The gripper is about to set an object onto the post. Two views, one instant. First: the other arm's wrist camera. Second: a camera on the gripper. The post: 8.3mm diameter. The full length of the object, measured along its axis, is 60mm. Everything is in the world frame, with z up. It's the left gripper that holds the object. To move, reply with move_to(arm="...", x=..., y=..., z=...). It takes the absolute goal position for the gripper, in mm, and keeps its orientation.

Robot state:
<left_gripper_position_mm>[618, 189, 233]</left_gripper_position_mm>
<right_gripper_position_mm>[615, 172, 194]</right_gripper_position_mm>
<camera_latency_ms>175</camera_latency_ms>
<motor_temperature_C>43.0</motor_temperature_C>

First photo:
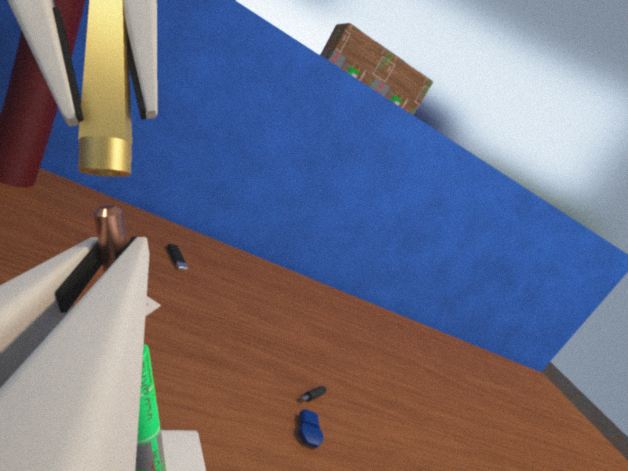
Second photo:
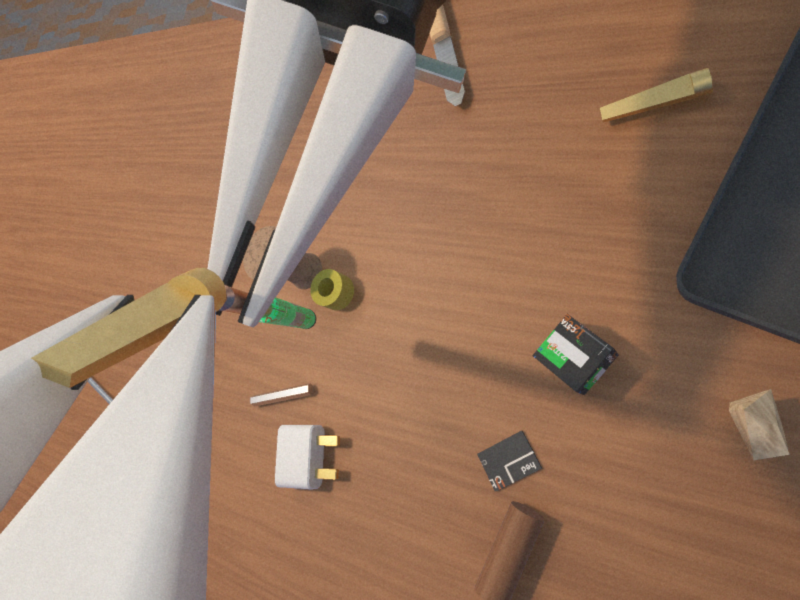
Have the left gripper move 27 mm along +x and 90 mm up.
move_to(arm="left", x=645, y=189, z=323)
